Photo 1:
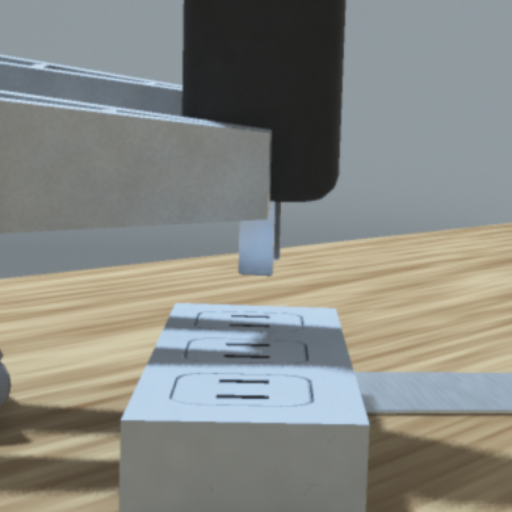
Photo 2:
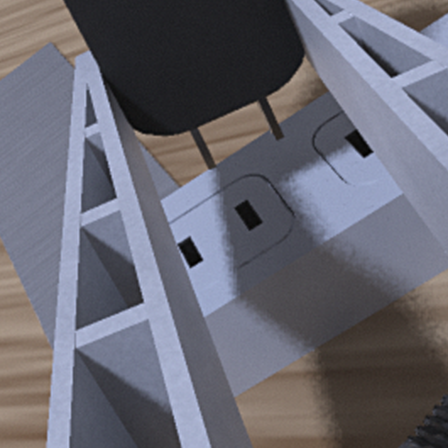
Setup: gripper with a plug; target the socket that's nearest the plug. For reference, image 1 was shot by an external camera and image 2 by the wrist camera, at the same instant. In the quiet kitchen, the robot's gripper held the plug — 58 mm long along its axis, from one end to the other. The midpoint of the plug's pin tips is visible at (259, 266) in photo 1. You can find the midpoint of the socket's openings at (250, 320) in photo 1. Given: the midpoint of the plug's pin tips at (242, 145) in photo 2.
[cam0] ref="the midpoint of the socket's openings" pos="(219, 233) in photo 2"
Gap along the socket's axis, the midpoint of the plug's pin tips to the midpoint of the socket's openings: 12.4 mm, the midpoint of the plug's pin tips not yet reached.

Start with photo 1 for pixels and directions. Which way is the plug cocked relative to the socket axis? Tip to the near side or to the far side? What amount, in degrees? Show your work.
If it were straight, the plug would be seen about 84° from end-on
It's seen about 76° from end-on
Its tail end leans 84 - 76 = 8° to the near side, so its tip points to the far side
Answer: far side, 8°

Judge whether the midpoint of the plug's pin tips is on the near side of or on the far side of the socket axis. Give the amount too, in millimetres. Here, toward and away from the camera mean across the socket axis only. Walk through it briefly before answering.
Photo 1: tip at (259, 266), socket at (250, 320)
Photo 2: tip at (242, 145), socket at (219, 233)
Let g be the gap along the axis, d the offset away from photo 1's camera, and s the offset to the right in photo 1
s ≈ 1.4 mm
In photo 1 it looks 10.4 mm out along the axis: 0.99 g + 0.14 d = 10.4
In photo 2 it looks 12.7 mm across the axis (right is positive): -1.0 d + 0.05 s = 12.7
Solving: g = 12.3 mm, d = -12.6 mm
Answer: near side, 12.6 mm

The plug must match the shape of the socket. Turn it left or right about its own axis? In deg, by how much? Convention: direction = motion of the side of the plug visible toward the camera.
right, 6°

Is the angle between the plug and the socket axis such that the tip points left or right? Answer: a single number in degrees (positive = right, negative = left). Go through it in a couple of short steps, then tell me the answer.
Tip at (259, 266)
30 mm back along its center line: (263, 111)
If it were straight, that would be at (265, 109)
The difference has a component of 1.4 px left
At about 5.42 px/mm, that's 1.4 / 5.42 = 0.3 mm
Its tail end leans asin(0.3 / 30) = 1° that way, so its tip points right
Answer: 1
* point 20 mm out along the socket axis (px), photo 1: (253, 221)
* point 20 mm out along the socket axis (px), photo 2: (164, 160)
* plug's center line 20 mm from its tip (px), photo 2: (200, 58)
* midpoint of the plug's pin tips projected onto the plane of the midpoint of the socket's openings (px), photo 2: (274, 191)
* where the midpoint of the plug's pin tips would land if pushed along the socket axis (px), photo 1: (257, 330)
